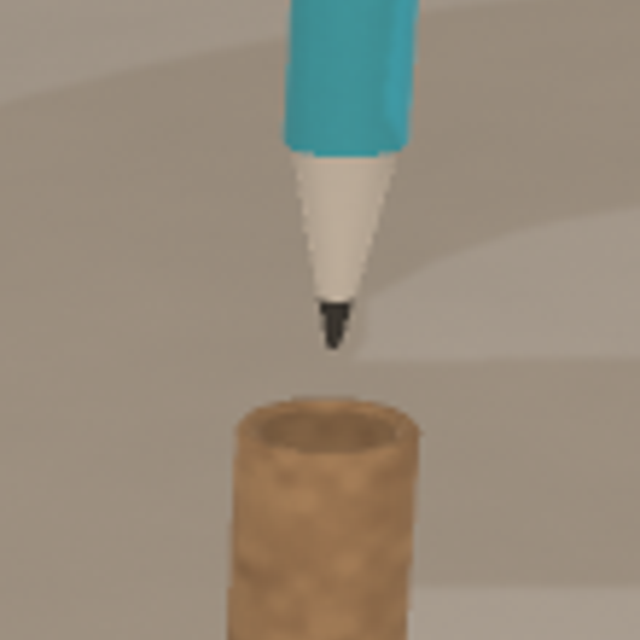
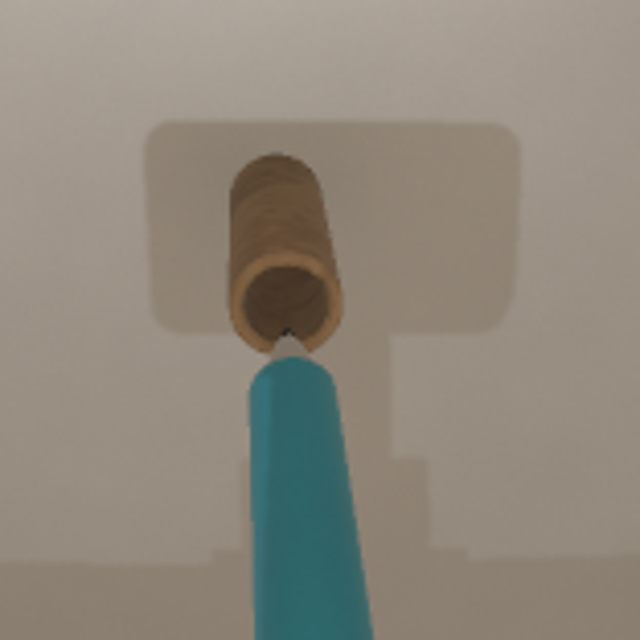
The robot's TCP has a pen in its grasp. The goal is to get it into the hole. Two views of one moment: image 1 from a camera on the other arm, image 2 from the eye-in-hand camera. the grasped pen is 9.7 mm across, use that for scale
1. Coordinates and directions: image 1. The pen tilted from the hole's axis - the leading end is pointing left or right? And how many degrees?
0 degrees
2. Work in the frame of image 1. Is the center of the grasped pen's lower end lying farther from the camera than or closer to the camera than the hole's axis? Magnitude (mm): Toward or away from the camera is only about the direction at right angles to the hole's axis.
0 mm
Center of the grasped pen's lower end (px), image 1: (333, 346)
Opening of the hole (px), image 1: (327, 425)
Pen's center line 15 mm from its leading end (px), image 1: (344, 163)
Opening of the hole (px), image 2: (286, 307)
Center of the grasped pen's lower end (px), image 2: (287, 331)
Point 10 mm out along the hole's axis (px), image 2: (289, 341)
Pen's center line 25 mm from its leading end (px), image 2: (296, 434)
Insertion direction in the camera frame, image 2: [-0.05, -0.47, 0.88]
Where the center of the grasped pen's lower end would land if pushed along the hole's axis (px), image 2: (285, 308)
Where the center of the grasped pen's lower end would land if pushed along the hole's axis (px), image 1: (329, 424)
